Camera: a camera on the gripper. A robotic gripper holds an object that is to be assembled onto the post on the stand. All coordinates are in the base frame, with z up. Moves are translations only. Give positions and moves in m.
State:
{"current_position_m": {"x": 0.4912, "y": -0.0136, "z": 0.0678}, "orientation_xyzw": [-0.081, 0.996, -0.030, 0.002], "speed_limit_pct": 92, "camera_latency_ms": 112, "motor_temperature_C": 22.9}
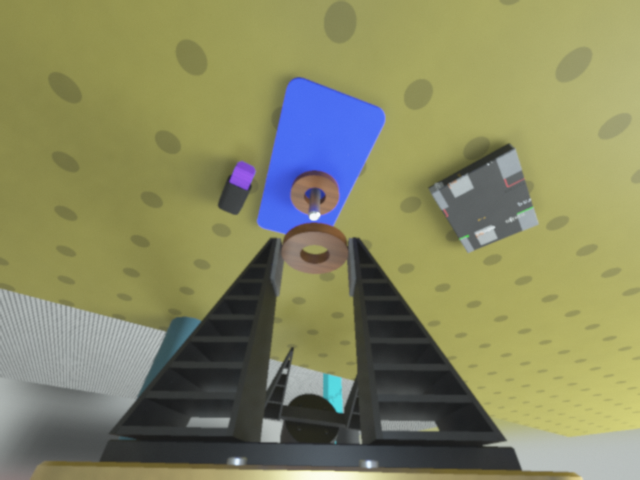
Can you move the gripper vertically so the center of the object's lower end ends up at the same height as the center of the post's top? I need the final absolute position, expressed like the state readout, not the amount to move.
{"x": 0.4912, "y": -0.0136, "z": 0.0345}

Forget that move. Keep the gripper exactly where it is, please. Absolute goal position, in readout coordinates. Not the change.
{"x": 0.4912, "y": -0.0136, "z": 0.0678}
